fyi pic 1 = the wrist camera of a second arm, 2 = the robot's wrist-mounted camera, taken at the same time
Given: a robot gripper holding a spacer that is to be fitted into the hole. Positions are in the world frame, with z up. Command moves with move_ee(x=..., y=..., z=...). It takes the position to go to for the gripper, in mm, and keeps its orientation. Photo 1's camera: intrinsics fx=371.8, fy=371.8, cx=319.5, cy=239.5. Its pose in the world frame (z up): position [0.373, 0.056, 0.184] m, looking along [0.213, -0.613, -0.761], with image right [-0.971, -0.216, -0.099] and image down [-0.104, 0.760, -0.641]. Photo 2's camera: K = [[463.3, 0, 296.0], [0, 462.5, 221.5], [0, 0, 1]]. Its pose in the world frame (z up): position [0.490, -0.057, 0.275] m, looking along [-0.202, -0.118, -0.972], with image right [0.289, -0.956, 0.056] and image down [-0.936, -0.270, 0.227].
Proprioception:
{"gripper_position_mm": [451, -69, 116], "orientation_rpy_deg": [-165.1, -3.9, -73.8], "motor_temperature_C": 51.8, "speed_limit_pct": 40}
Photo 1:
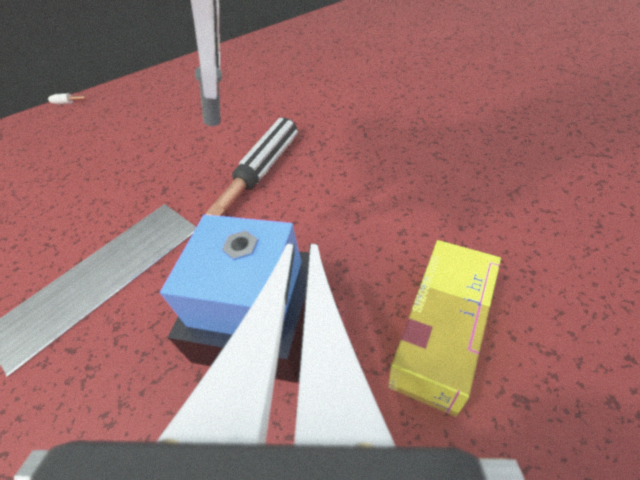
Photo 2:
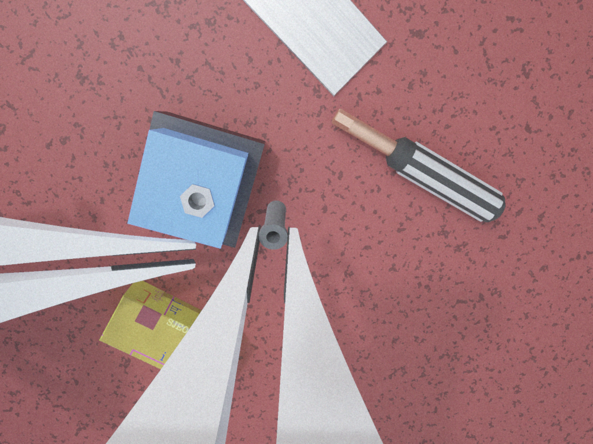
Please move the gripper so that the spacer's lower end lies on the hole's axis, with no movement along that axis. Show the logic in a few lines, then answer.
Now at [451, -69, 116]
Move by [-14, 34, 0]
x: 451 - 14 = 437
y: -69 + 34 = -35
z: 116 + 0 = 116
So: move_ee(x=437, y=-35, z=116)
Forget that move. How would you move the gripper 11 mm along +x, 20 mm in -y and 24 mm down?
move_ee(x=462, y=-89, z=92)
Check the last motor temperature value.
51.8 C
